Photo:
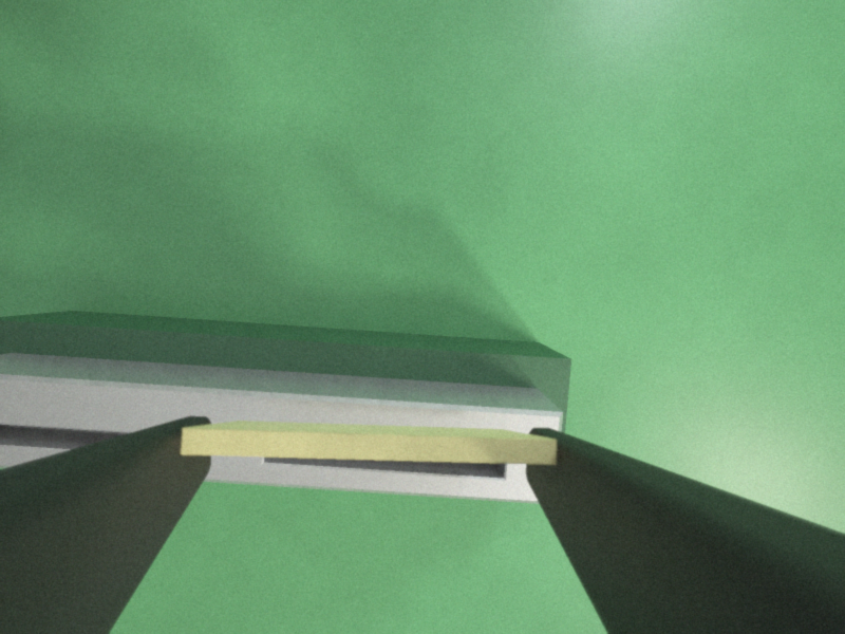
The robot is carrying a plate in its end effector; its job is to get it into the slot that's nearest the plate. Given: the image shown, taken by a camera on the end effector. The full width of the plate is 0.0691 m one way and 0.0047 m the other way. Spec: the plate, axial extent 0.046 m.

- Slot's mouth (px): (384, 460)
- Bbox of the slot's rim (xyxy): [263, 442, 506, 478]

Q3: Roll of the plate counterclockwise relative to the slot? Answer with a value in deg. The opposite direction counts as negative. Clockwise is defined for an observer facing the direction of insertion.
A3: 1.4

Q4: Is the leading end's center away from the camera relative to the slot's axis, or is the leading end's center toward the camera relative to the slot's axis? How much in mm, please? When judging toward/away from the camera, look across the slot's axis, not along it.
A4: Toward, 11.4 mm

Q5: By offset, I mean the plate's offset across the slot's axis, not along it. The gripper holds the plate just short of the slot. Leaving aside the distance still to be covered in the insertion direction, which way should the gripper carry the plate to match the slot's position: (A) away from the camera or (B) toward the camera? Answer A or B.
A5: A

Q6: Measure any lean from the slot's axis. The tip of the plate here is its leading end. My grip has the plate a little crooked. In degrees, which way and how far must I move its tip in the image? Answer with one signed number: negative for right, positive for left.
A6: -1.9°

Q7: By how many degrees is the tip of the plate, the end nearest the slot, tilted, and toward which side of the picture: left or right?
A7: 1.9° to the left
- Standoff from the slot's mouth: 15.5 mm
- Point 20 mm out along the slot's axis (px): (380, 485)

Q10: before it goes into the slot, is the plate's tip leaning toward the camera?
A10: no
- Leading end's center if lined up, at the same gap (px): (381, 479)
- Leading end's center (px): (372, 433)
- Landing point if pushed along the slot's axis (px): (376, 419)
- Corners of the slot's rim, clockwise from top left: (264, 442), (506, 458), (504, 478), (263, 462)
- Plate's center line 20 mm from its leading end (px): (372, 438)
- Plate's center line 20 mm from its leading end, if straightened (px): (365, 457)
